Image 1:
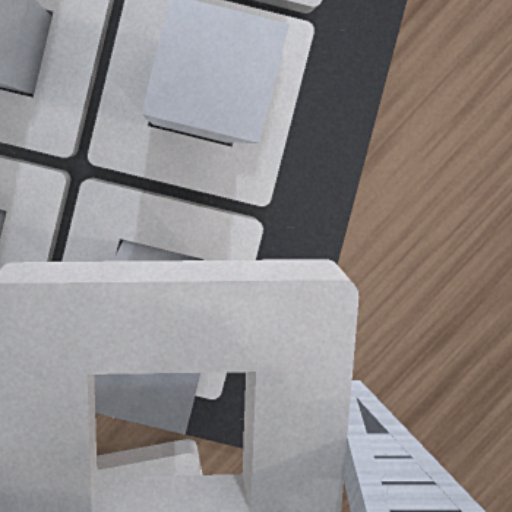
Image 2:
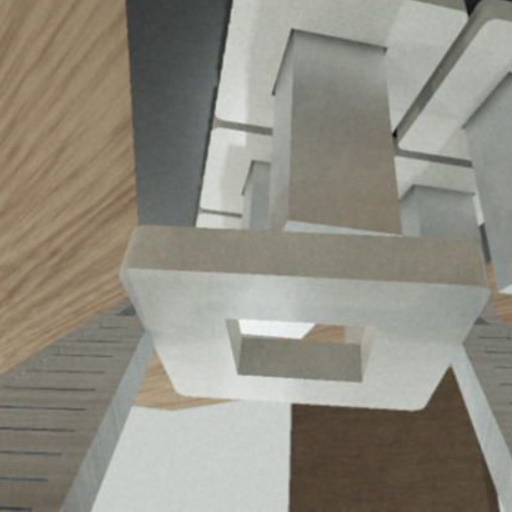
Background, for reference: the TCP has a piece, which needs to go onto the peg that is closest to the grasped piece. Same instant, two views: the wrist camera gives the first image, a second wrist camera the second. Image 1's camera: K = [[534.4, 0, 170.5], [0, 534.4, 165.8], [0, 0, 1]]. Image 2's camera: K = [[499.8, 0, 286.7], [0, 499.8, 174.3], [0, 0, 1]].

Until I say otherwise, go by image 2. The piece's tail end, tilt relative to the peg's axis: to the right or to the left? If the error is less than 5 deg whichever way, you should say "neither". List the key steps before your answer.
Leading end at (301, 313)
10 mm back along its center line: (299, 363)
If it were straight, that would be at (300, 365)
The difference has a component of 1.3 px to the left
At about 5.35 px/mm, that's 1.3 / 5.35 = 0.2 mm
Its tail end leans asin(0.2 / 10) = 1° that way, so its leading end points to the right
Answer: neither
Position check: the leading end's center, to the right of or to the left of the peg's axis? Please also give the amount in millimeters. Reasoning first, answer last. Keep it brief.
Leading end at (301, 313), peg at (328, 251)
Gap along the axis ≈ 14.4 mm
Pushed straight on, it lands at (302, 246)
Its miss has a component of 26.2 px to the left
Scale that way ≈ 4.63 px/mm
Offset = 26.2 / 4.63 = 5.7 mm
Answer: Left, 5.7 mm
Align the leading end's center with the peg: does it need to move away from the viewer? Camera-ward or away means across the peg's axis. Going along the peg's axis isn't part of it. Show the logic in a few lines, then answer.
Image 2: leading end at (301, 313), peg at (328, 251)
Image 1: leading end at (170, 411), peg at (141, 364)
Let g be the gap along the axis, d the offset away from image 2's camera, and s the offset to the right in image 2
s ≈ -5.7 mm
In image 2 it looks 12.1 mm out along the axis: 0.91 g + 0.4 d + 0.01 s = 12.1
In image 1 it looks 7.1 mm out along the axis: 0.39 g - 0.91 d + 0.15 s = 7.1
Solving: g = 14.5 mm, d = -2.5 mm
Answer: Yes
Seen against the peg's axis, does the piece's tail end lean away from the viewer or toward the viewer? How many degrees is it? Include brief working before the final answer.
If it were straight, the piece would be seen about 73° from end-on
It's seen about 63° from end-on
Its tail end leans 73 - 63 = 10° toward the viewer, so its leading end points away from the viewer
Answer: Toward, 10 deg
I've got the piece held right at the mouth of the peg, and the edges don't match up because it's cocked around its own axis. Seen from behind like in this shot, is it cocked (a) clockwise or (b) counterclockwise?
b
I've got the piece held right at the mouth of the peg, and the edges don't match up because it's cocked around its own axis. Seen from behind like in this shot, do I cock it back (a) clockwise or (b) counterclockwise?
a
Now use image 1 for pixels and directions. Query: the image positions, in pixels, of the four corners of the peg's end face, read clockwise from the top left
(97, 293), (214, 321), (185, 434), (69, 406)
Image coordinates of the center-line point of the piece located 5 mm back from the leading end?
(171, 432)
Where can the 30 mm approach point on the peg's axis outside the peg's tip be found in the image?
(130, 450)
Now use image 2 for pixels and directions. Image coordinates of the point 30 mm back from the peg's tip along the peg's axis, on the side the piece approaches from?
(331, 400)
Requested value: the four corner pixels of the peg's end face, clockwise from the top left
(287, 220), (402, 235), (361, 276), (265, 265)
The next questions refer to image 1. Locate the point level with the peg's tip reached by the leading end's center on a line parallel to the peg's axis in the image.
(170, 375)
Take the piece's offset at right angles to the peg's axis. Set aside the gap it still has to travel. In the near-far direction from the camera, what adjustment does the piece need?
Move it nearer the camera.
